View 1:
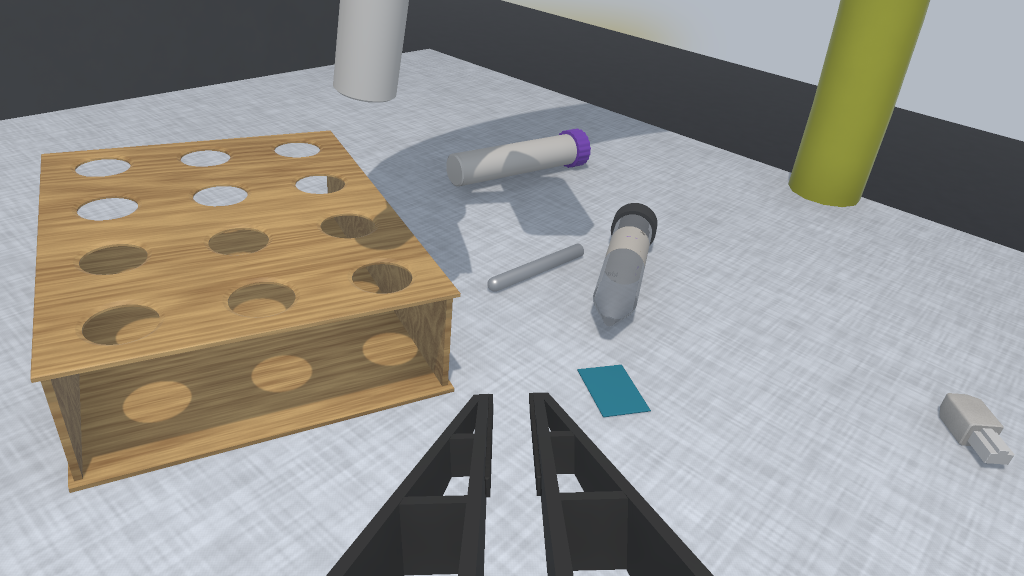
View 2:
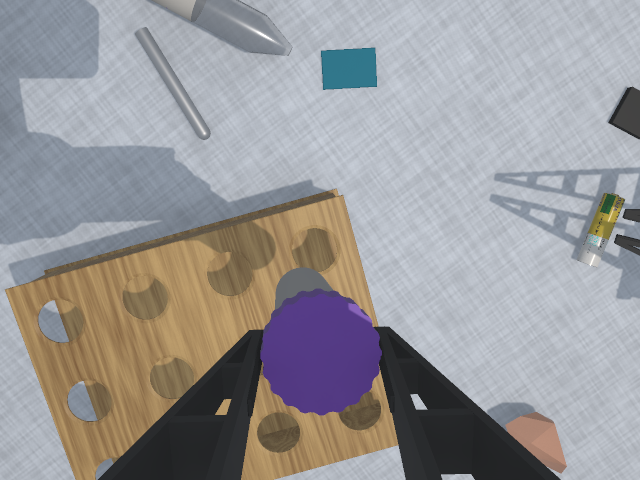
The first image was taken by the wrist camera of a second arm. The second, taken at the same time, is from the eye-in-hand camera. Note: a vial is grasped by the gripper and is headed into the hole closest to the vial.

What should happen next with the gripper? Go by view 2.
Tilt the vial's back end 7° down in the image, pivoting on its leading end. Move the vial 7.9 mm right and 6.2 mm up in the image. Then guide it straight in.
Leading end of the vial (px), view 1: (364, 92)
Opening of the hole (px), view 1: (382, 275)
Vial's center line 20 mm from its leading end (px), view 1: (370, 41)
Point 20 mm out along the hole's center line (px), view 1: (382, 236)
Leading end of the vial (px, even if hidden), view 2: (302, 294)
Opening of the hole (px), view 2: (314, 250)
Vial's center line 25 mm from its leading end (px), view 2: (304, 301)
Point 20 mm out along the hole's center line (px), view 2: (315, 256)
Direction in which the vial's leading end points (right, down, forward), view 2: [-0.07, -0.03, 1.00]
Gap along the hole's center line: 81.2 mm
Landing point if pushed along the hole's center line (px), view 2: (301, 261)
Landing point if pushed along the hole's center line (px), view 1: (367, 266)
